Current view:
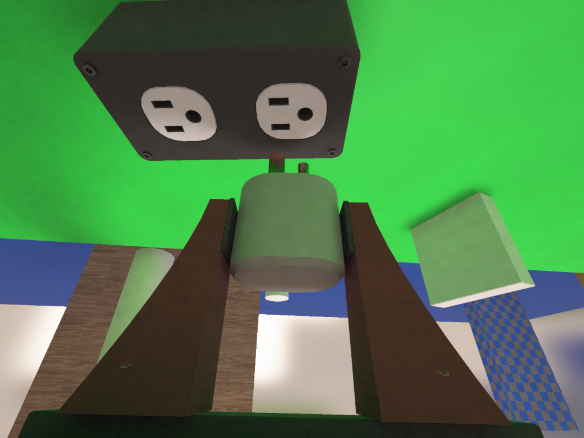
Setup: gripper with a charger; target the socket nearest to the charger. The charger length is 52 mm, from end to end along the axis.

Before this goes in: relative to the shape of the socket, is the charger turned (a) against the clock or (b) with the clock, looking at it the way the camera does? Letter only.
b
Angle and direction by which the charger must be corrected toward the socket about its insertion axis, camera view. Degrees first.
2.7° counterclockwise
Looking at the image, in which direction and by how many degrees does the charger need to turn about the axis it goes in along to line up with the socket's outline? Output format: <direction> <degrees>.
counterclockwise 2.7
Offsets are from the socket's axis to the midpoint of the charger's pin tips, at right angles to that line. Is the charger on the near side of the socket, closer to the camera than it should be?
No
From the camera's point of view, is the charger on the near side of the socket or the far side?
The far side.
